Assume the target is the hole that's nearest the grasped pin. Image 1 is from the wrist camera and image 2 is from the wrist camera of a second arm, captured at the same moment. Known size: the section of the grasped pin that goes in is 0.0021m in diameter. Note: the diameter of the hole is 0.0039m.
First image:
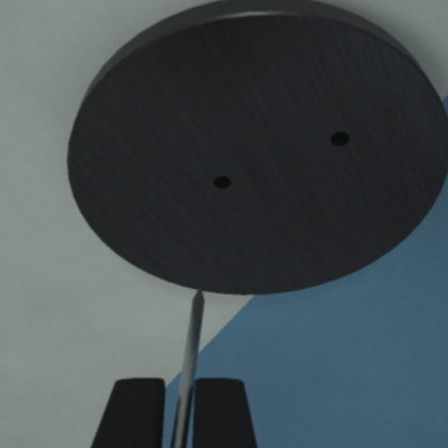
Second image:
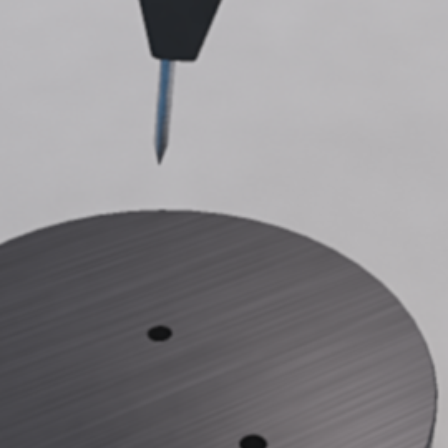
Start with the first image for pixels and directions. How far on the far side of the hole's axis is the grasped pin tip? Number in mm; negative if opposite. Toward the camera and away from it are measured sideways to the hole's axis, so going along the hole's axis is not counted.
-1

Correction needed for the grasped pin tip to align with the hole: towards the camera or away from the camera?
Away

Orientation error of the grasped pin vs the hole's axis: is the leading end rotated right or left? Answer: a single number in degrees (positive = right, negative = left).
5

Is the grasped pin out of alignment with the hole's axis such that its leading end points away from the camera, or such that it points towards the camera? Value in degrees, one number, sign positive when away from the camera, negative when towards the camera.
7

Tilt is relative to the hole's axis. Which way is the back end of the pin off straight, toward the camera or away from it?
Toward the camera, by 7°.

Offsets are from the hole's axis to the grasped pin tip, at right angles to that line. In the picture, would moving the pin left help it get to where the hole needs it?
No

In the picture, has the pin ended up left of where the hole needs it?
Yes
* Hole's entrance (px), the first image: [222, 182]
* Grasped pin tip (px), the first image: [200, 286]
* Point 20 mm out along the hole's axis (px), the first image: [224, 257]
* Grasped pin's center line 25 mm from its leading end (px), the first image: [179, 436]
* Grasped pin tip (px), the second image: [159, 164]
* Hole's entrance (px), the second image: [159, 333]
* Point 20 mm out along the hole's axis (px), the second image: [153, 224]
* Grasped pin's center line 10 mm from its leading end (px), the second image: [164, 97]
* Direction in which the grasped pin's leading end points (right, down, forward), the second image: [-0.12, 0.83, 0.54]
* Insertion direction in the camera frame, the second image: [-0.01, 0.78, 0.63]
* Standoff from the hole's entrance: 27 mm
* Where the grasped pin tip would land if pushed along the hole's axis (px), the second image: [166, 315]
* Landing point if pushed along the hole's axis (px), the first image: [202, 178]

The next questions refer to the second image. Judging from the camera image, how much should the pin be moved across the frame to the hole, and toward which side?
1 mm toward the left
